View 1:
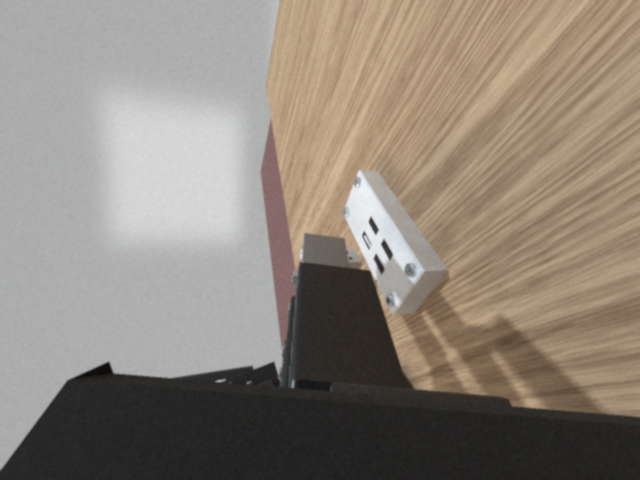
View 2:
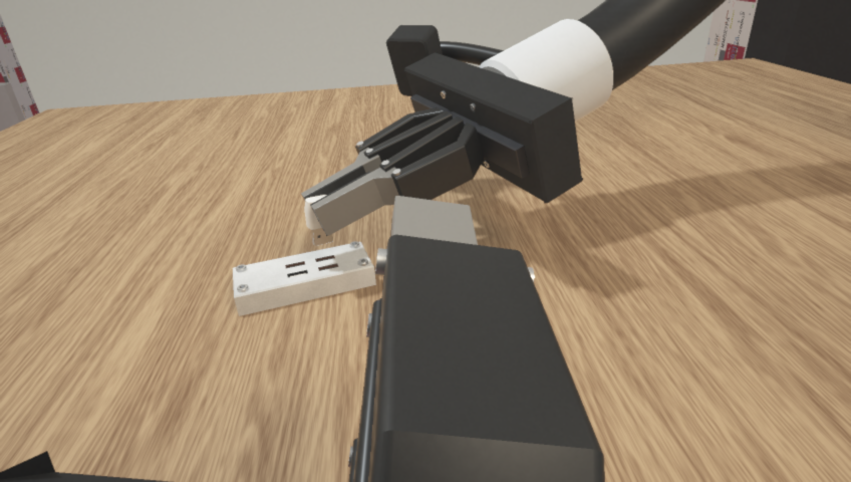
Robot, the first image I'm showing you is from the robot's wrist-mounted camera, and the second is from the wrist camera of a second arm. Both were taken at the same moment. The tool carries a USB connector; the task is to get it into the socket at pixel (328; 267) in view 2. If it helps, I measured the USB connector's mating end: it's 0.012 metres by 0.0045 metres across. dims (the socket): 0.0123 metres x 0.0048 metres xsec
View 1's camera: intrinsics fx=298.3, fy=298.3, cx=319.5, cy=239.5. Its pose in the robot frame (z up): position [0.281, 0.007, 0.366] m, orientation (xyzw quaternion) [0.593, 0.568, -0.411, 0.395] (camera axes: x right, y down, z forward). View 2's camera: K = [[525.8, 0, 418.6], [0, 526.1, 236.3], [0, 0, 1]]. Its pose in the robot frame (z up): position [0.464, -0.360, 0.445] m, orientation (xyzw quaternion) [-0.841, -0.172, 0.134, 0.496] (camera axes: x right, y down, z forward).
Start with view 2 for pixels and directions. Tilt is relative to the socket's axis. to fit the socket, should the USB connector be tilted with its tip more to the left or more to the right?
right
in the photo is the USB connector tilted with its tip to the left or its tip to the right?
left
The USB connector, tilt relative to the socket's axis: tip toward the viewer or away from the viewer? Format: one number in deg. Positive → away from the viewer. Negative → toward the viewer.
-1
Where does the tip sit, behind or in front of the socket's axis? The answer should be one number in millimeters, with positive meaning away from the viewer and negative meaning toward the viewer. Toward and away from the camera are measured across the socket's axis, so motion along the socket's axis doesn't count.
4.5
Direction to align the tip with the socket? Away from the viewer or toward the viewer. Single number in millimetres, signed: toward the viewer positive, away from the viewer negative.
4.5
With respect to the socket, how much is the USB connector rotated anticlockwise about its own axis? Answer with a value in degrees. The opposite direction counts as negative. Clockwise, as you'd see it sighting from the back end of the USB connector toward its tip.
10
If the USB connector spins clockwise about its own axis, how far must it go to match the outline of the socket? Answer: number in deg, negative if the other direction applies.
10
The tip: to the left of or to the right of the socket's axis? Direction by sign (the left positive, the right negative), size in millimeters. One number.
0.8
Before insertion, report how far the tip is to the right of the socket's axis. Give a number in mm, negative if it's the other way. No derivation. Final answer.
-0.8
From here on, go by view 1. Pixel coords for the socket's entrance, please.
[378, 263]
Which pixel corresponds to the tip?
[356, 258]
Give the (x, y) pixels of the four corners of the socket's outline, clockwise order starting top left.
[376, 252], [384, 269], [381, 275], [373, 258]
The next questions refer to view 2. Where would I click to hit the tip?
[323, 242]
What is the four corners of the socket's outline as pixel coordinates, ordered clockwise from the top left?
[317, 267], [337, 263], [338, 266], [319, 271]
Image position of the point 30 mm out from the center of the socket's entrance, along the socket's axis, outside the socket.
[321, 223]
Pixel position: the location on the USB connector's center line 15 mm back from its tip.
[320, 220]
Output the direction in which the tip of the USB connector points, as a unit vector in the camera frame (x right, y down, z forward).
[0.02, 0.90, 0.44]
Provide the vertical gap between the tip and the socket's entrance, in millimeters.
15.1 mm
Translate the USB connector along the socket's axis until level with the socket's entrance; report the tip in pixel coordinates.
[326, 263]
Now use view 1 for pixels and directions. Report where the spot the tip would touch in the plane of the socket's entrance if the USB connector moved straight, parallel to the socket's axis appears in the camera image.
[381, 257]
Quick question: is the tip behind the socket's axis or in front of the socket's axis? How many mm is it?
In front, 3.2 mm
